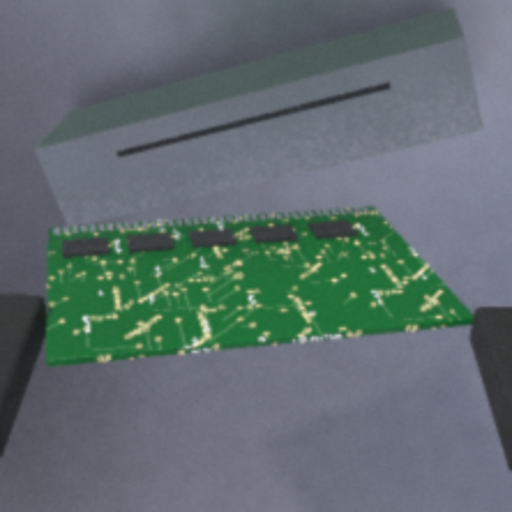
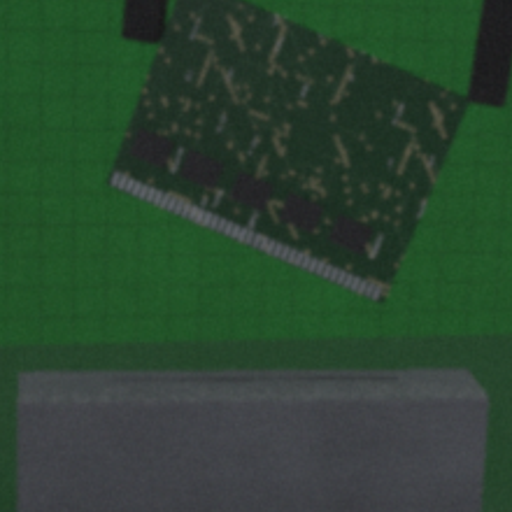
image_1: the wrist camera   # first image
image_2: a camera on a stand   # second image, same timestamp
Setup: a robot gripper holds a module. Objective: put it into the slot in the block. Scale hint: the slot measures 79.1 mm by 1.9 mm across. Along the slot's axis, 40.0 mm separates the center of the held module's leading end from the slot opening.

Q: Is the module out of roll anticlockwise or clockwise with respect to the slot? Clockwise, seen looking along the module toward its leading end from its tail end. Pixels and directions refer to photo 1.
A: Clockwise
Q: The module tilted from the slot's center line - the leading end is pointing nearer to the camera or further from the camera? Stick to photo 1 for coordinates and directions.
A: Further
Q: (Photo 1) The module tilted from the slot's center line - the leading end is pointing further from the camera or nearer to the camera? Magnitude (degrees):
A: 10° further
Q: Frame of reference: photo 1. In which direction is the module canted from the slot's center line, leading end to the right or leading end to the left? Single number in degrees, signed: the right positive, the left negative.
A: -17
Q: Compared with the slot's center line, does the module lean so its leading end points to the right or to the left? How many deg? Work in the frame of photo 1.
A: 17° left
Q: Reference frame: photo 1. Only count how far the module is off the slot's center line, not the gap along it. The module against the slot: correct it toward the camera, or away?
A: toward the camera
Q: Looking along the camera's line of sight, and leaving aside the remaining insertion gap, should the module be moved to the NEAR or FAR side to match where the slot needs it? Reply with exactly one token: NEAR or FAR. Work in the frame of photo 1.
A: NEAR
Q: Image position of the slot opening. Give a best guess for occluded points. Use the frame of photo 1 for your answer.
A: (248, 121)
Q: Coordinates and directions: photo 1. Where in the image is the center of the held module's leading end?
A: (217, 219)
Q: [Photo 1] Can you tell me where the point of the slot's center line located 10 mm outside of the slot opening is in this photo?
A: (243, 134)
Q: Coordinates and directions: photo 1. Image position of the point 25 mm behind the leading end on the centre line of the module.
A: (237, 263)
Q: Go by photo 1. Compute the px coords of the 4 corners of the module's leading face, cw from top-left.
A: (55, 227), (366, 206), (366, 212), (56, 233)
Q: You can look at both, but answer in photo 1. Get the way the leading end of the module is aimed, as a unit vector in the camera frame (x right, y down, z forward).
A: [-0.22, -0.38, 0.90]
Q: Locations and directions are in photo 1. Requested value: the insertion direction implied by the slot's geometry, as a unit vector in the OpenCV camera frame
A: [0.11, -0.45, 0.89]
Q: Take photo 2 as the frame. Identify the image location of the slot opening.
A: (256, 378)
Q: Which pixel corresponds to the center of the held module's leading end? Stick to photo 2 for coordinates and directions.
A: (245, 243)
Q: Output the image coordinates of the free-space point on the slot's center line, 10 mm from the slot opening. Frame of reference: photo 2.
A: (258, 343)
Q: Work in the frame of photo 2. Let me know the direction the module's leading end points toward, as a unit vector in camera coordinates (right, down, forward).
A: [-0.39, 0.90, 0.20]
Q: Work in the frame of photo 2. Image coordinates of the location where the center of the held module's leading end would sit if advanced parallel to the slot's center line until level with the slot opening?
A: (240, 389)
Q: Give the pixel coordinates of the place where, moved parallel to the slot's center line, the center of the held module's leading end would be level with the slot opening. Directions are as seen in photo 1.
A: (240, 156)
